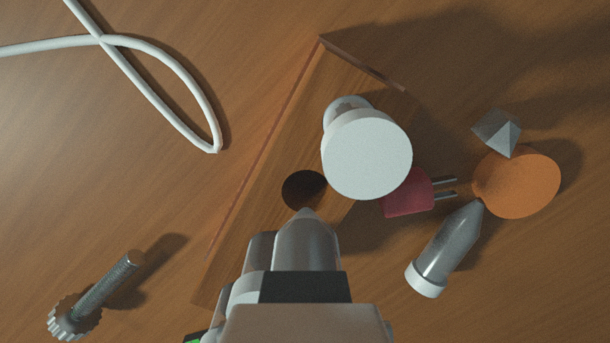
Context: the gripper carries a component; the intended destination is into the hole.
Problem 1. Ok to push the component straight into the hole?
Yes. It's lined up and straight, so push it straight in.
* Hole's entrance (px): (306, 192)
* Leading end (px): (306, 212)
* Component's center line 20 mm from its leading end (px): (306, 238)
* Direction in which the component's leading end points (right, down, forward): [0.00, -0.43, 0.90]
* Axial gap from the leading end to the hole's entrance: 20 mm
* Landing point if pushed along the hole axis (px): (306, 192)
